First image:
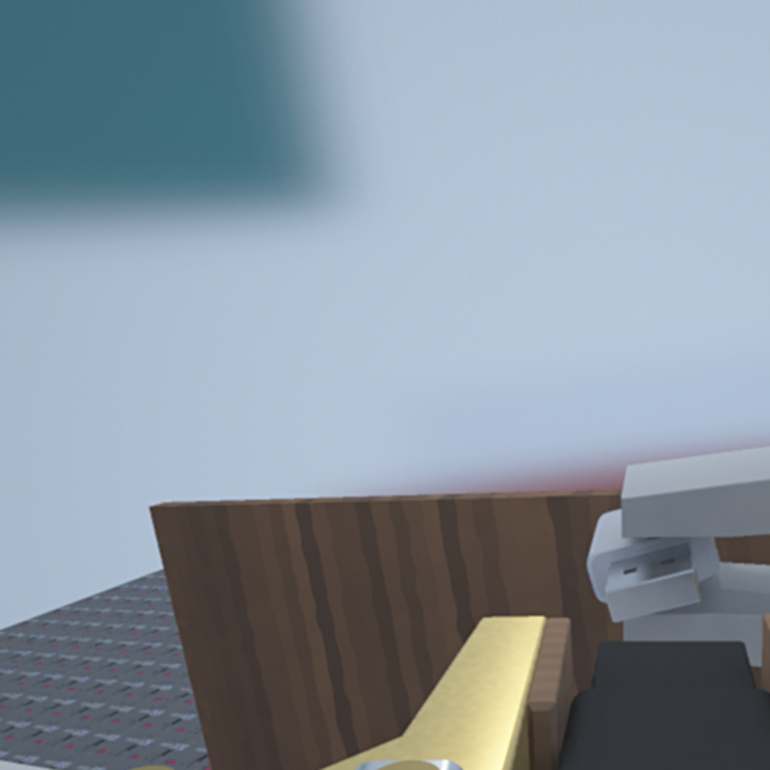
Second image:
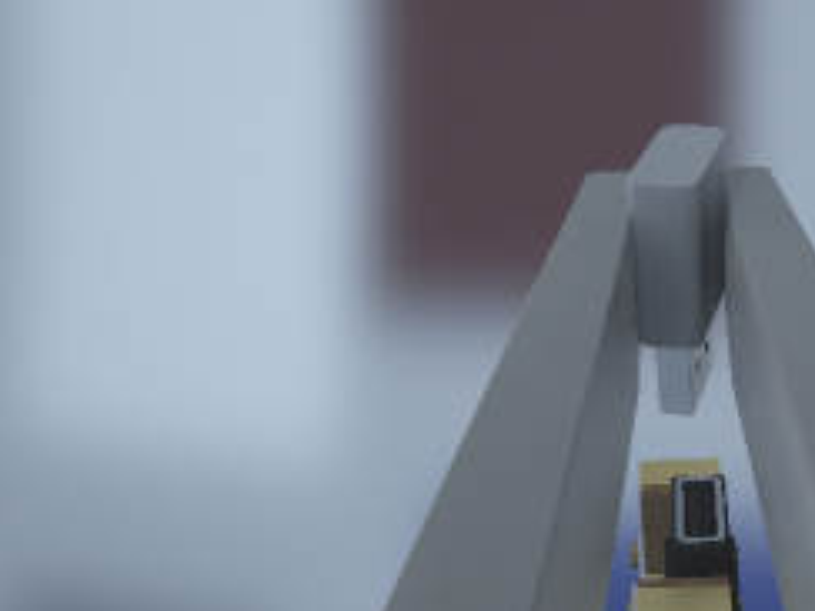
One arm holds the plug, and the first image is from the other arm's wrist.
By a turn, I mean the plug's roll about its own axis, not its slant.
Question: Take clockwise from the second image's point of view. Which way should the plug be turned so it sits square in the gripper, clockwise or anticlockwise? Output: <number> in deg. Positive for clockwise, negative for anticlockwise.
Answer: -15
